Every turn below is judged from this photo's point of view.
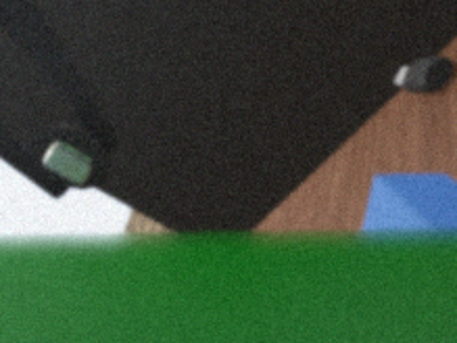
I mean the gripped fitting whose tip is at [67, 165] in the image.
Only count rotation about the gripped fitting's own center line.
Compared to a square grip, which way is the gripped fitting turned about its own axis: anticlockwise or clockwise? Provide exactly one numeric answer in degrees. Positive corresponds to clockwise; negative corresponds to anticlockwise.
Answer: -19

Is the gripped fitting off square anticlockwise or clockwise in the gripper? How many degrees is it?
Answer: 19° anticlockwise

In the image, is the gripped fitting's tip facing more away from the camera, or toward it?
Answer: Toward
